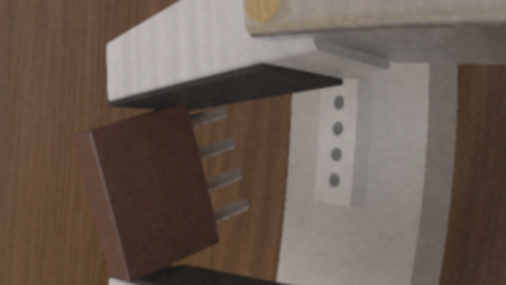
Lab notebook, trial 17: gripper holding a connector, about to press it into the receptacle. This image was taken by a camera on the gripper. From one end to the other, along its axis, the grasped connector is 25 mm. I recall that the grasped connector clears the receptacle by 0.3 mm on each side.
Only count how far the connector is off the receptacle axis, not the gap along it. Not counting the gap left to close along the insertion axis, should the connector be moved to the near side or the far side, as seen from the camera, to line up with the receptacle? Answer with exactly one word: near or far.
far
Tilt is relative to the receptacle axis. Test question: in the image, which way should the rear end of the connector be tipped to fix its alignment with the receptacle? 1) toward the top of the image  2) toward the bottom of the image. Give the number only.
1
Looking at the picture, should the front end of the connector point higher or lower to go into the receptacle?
lower
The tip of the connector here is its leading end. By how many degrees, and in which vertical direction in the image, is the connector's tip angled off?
17° up
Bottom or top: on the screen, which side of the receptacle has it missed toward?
bottom
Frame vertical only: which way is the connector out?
Toward the bottom
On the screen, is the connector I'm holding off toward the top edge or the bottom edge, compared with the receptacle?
bottom
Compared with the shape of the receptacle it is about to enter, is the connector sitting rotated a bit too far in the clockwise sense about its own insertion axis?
No
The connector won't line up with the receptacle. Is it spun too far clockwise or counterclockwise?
It's spun 7° too far counterclockwise.
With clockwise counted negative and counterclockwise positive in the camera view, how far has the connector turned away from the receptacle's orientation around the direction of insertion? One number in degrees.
+7°
